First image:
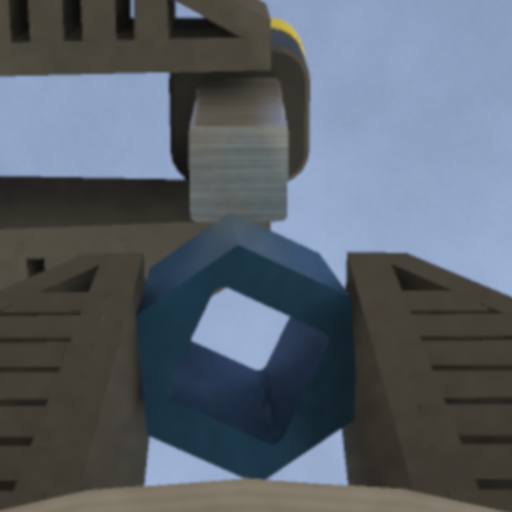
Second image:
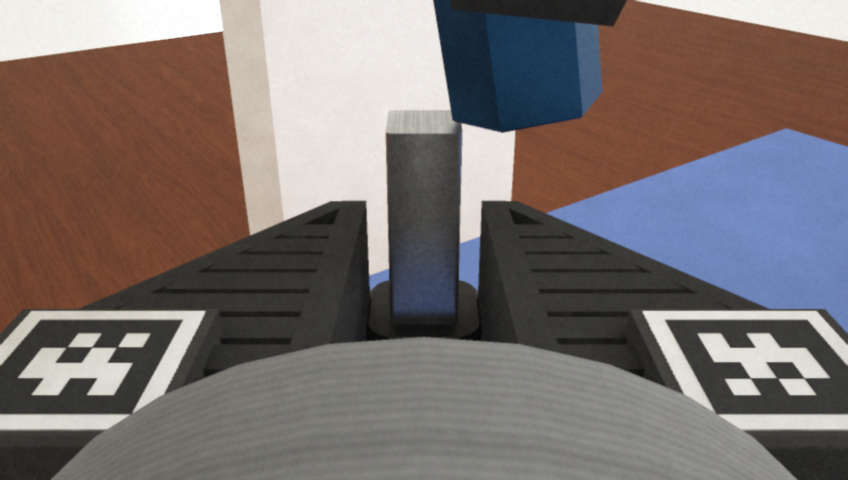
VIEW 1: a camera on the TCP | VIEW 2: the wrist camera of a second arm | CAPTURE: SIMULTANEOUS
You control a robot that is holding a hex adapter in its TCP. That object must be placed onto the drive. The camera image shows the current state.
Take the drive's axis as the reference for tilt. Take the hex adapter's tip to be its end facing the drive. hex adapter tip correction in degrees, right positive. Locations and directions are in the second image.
-10

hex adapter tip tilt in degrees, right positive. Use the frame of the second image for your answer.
10

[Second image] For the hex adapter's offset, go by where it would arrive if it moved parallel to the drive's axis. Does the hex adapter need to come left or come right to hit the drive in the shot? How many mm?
Left, 13.1 mm
